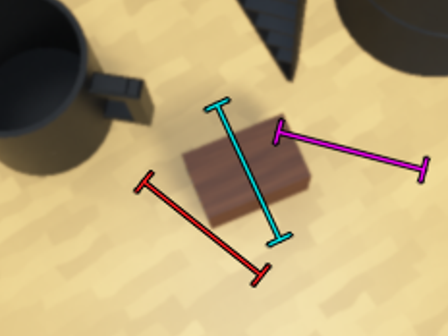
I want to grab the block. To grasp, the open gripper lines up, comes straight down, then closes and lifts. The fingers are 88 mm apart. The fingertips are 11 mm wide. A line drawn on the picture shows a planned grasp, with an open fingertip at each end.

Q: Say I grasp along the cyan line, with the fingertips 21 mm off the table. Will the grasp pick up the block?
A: Yes.
